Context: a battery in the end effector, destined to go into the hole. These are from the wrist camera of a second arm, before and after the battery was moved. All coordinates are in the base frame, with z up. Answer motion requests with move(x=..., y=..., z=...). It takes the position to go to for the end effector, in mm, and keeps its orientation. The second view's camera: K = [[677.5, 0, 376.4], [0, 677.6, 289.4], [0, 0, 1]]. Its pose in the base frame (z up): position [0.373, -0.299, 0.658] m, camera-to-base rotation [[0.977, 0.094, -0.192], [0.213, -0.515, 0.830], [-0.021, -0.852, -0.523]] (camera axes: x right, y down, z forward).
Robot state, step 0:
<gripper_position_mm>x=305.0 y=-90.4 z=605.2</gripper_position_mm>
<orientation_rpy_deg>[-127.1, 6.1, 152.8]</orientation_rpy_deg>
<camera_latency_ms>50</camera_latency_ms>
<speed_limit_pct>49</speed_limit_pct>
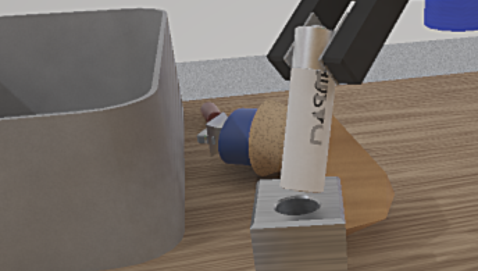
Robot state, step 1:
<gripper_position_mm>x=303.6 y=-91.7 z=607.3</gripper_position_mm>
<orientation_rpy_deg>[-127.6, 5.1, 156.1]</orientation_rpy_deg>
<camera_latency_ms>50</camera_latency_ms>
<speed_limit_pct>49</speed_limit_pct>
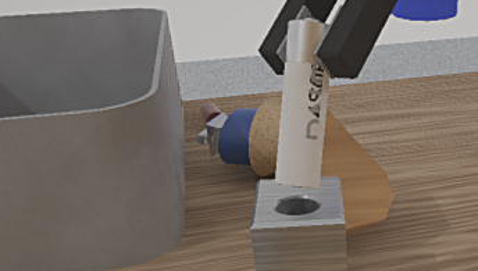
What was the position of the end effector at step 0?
x=305.0 y=-90.4 z=605.2
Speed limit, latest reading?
49%
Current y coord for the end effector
-91.7 mm
